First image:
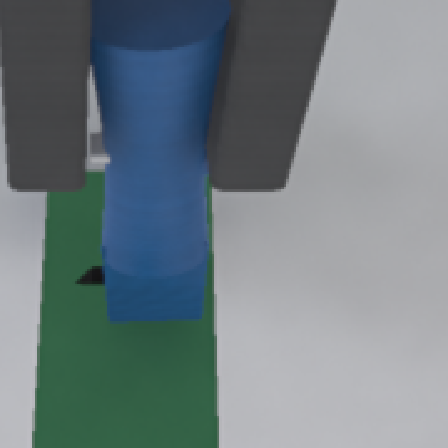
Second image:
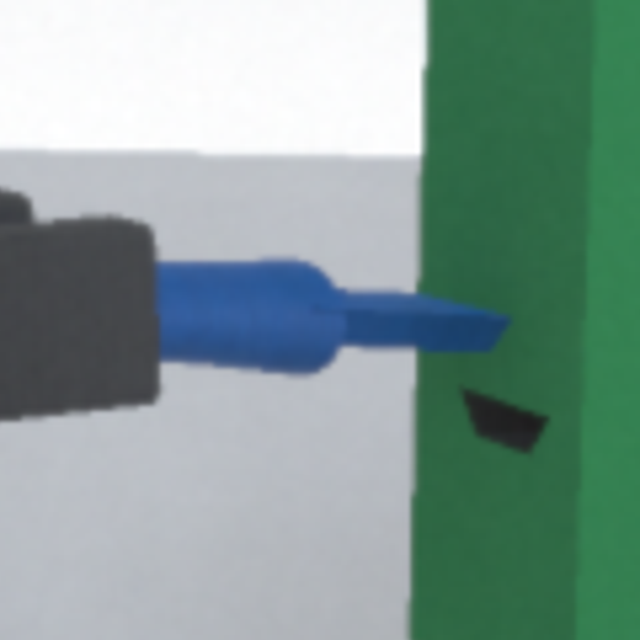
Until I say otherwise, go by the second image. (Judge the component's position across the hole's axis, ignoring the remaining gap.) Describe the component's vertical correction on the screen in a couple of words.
Move it down
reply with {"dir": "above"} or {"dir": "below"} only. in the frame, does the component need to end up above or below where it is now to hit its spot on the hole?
{"dir": "below"}
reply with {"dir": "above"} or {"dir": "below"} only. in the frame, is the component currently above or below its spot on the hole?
{"dir": "above"}
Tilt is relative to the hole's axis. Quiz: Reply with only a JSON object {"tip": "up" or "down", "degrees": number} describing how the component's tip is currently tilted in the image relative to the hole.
{"tip": "down", "degrees": 6}
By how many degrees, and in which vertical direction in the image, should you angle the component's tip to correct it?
6° up
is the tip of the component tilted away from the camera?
yes
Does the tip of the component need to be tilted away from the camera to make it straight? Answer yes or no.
no
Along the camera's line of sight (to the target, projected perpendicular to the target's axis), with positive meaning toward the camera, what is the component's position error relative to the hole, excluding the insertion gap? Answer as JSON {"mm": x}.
{"mm": -3.8}
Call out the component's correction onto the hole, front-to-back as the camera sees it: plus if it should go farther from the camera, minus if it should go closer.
-3.8 mm
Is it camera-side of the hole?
No.
